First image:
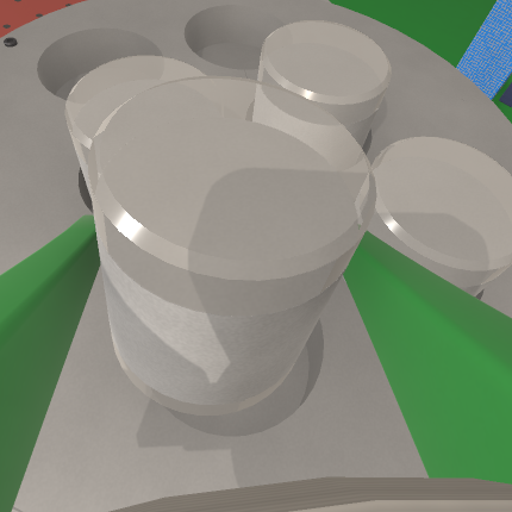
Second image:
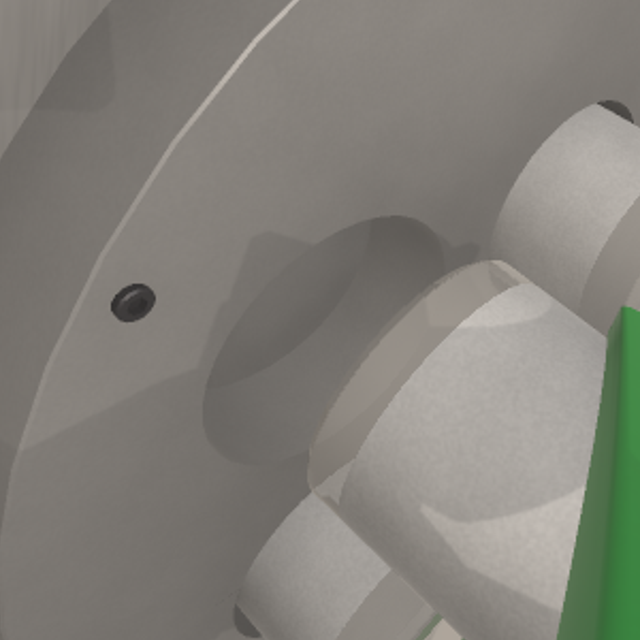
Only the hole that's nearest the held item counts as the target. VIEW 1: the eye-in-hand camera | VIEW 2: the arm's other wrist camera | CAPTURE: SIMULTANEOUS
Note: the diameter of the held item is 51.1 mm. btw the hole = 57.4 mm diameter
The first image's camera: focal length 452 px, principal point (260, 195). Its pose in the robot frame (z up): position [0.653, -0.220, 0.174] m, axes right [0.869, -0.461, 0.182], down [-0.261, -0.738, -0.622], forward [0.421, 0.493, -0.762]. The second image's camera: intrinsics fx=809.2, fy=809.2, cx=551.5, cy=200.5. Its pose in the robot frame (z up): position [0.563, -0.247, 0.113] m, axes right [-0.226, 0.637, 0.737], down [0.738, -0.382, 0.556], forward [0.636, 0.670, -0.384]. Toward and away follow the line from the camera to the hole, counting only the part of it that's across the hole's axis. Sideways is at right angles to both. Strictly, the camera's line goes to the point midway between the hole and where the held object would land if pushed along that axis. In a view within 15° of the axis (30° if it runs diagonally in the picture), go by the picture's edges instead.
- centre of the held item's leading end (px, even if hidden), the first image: (209, 319)
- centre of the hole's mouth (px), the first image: (234, 334)
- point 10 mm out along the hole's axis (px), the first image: (236, 322)
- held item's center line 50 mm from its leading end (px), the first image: (232, 195)
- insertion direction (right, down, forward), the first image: [-0.11, 0.60, 0.79]
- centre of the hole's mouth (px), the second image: (338, 342)
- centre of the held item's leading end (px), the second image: (412, 370)
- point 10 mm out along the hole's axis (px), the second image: (371, 371)
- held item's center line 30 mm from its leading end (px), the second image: (540, 479)
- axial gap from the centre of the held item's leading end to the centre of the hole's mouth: 0.0197 m
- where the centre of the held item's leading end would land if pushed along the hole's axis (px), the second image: (341, 310)
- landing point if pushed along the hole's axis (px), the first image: (208, 343)
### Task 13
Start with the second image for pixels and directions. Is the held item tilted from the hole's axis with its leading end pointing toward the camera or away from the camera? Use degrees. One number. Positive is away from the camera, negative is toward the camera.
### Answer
-8
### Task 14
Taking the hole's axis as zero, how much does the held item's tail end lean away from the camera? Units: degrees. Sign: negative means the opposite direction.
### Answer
8
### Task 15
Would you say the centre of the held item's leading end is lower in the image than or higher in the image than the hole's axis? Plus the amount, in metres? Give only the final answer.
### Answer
higher, 0.0049 m
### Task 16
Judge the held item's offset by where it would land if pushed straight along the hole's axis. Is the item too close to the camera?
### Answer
Yes.
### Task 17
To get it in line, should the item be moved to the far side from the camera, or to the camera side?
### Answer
To the far side from the camera, 6.8 mm.
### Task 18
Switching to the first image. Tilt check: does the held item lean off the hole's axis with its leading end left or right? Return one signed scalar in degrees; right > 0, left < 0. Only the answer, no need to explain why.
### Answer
-3
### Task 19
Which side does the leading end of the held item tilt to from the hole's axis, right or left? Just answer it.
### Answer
left
